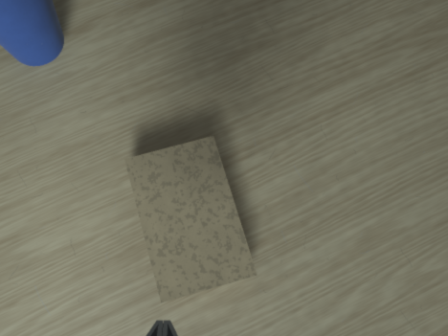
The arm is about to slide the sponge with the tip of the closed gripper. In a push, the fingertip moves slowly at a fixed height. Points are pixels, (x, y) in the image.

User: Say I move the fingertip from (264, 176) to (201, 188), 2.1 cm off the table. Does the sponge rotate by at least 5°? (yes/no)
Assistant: yes
